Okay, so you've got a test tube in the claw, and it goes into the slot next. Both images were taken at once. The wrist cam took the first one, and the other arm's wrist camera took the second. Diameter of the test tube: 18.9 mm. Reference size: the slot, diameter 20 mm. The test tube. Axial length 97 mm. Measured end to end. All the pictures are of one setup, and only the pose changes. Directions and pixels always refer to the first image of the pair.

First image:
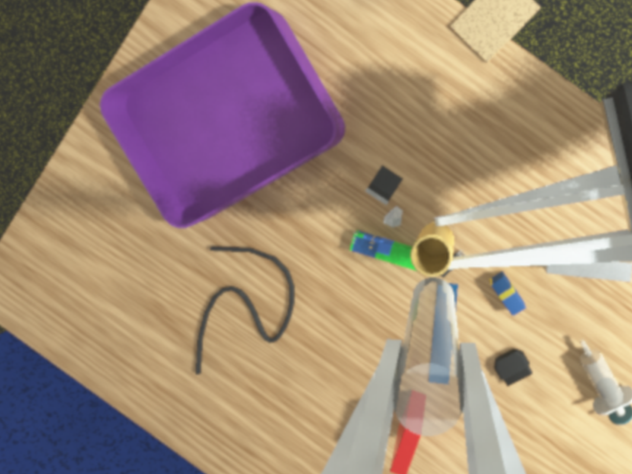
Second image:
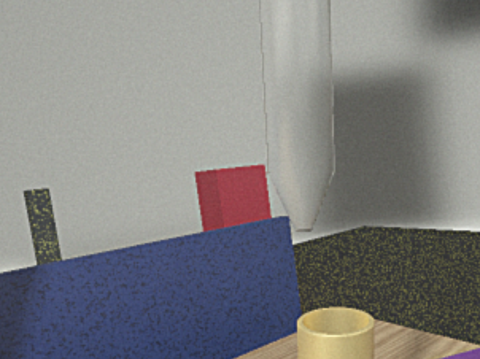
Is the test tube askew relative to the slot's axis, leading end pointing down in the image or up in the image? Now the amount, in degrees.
0°

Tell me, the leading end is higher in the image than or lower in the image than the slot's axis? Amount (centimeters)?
Lower, 0.86 cm

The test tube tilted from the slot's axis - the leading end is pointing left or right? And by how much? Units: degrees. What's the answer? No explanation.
Left, 3°

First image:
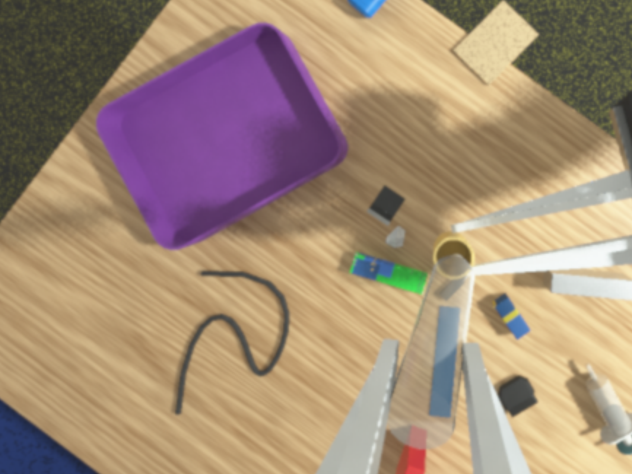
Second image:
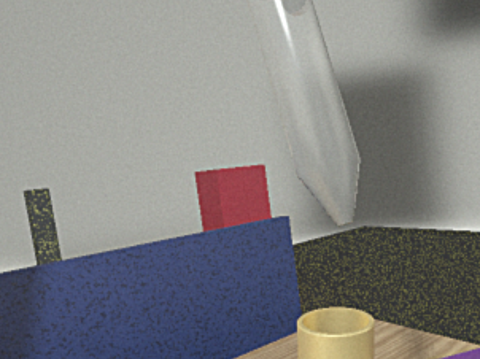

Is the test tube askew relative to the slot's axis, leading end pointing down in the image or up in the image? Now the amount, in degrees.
Up, 18°

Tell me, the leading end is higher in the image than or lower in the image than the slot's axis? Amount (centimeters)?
Higher, 0.33 cm

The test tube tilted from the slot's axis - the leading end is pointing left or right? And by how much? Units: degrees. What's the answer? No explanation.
Right, 8°

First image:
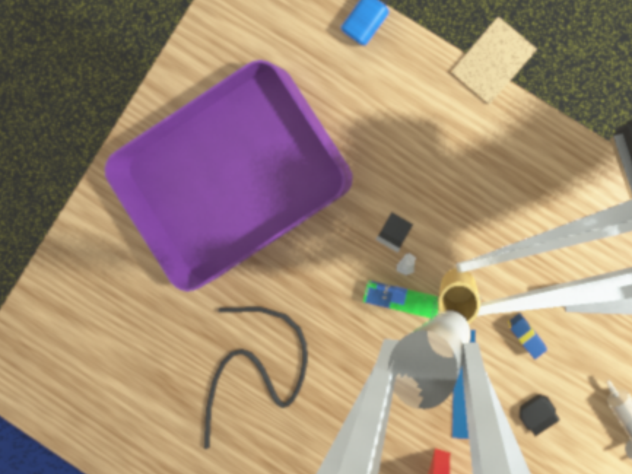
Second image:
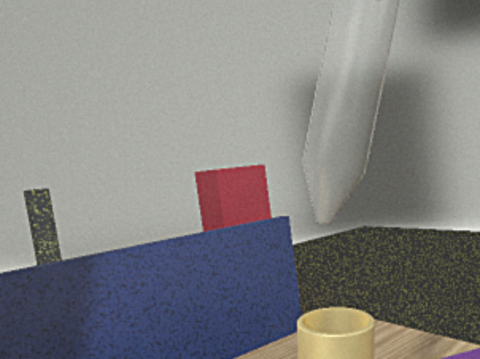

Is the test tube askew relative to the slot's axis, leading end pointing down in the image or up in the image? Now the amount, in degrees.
Down, 11°

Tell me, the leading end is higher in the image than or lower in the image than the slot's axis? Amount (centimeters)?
Lower, 0.47 cm

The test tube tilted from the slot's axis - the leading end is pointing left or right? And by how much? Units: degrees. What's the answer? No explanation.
Right, 4°

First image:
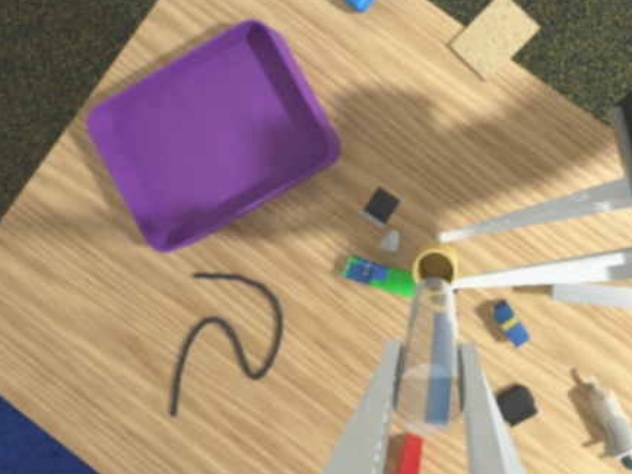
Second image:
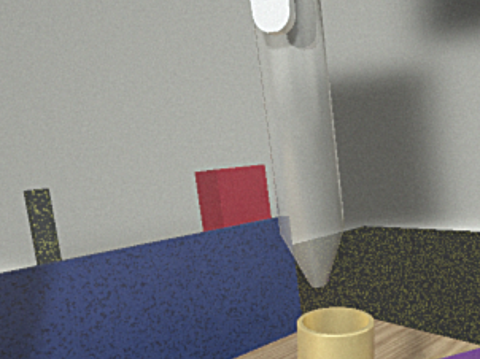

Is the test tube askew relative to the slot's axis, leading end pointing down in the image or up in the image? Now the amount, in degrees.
Up, 5°

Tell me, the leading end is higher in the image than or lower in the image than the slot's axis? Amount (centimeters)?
Lower, 0.50 cm

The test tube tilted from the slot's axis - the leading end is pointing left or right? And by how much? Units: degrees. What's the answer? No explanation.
Left, 2°

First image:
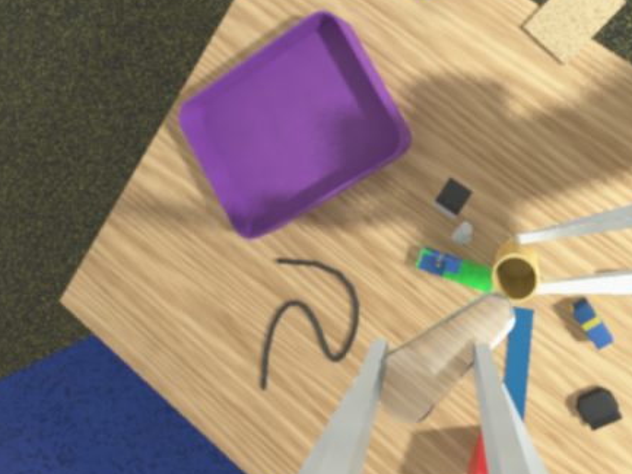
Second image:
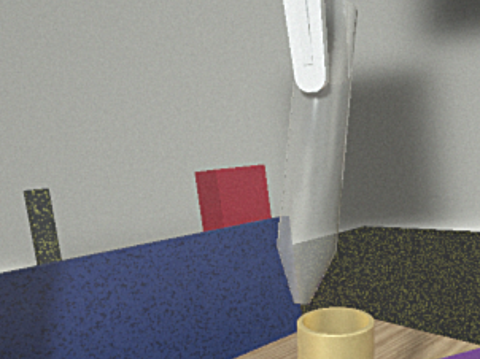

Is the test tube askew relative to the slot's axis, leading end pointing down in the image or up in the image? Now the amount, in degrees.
Down, 3°

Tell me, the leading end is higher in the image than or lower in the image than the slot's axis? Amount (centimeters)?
Lower, 1.20 cm

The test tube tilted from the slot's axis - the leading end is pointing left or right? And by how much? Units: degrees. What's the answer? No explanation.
Right, 14°
